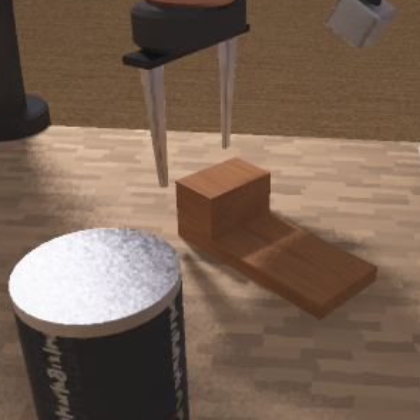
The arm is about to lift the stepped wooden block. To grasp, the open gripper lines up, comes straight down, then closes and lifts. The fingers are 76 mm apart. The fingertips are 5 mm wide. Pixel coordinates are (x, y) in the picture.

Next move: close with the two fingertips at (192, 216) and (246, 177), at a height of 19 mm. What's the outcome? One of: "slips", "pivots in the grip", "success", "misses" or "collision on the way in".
collision on the way in
